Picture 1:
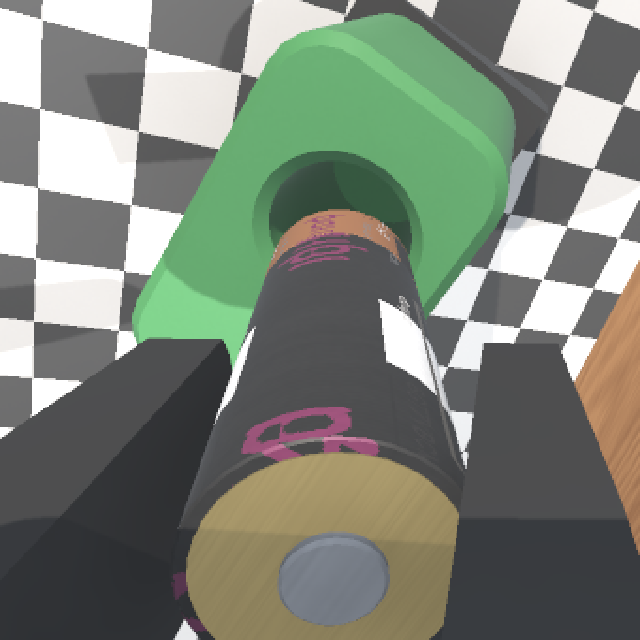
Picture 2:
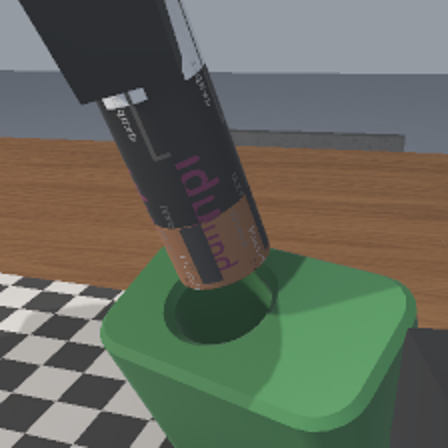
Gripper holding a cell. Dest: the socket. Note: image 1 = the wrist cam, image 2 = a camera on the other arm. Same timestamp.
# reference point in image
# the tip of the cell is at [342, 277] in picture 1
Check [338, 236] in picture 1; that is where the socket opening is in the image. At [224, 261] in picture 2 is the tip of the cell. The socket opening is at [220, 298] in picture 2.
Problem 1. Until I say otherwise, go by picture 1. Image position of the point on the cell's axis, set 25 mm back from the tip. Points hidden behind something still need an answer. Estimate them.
[341, 336]
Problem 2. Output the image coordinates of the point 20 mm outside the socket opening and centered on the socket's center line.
[304, 281]
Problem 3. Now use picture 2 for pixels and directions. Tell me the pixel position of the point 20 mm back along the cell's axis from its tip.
[190, 178]
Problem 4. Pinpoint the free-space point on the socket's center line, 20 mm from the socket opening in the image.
[192, 233]
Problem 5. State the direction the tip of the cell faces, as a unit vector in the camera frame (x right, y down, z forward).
[0.32, 0.74, 0.59]
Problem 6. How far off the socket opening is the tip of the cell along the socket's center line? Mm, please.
8.5 mm
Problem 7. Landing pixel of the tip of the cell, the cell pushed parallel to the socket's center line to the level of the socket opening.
[235, 287]
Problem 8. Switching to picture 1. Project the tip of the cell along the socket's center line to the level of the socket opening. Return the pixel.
[354, 259]
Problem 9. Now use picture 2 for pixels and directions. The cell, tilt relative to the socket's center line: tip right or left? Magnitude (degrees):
1° right
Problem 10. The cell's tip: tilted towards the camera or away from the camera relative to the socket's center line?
towards
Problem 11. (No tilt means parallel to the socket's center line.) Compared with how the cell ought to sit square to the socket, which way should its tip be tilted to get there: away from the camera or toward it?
Away from the camera
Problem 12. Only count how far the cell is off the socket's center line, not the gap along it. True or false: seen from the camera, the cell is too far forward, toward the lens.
False
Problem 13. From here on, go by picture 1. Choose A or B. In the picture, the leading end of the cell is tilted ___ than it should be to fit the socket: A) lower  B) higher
A
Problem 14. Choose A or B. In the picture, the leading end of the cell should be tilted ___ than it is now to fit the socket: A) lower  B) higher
B
